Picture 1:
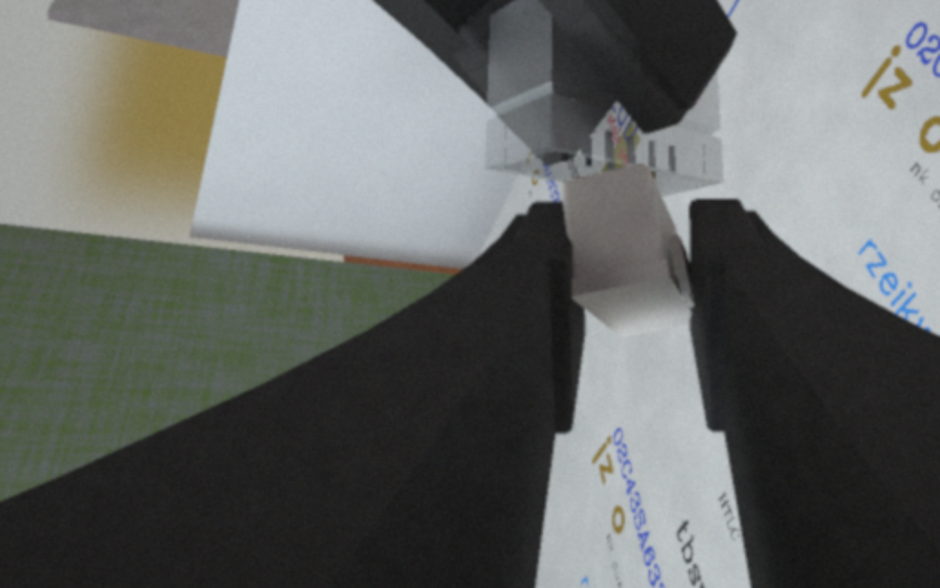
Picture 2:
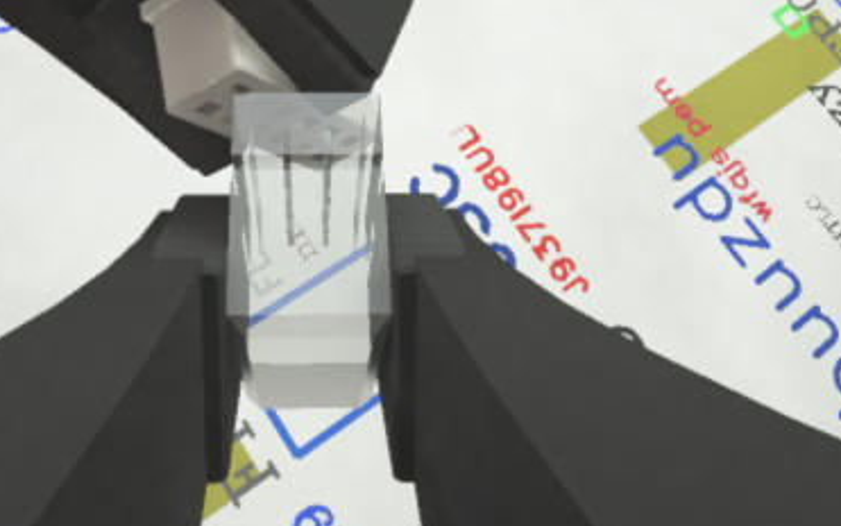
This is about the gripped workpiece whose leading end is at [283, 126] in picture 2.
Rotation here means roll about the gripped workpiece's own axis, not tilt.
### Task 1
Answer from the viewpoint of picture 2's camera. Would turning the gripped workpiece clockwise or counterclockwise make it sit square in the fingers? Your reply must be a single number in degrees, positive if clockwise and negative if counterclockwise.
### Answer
-10

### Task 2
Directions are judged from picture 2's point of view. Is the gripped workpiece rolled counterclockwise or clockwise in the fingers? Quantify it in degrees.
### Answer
clockwise, 10°
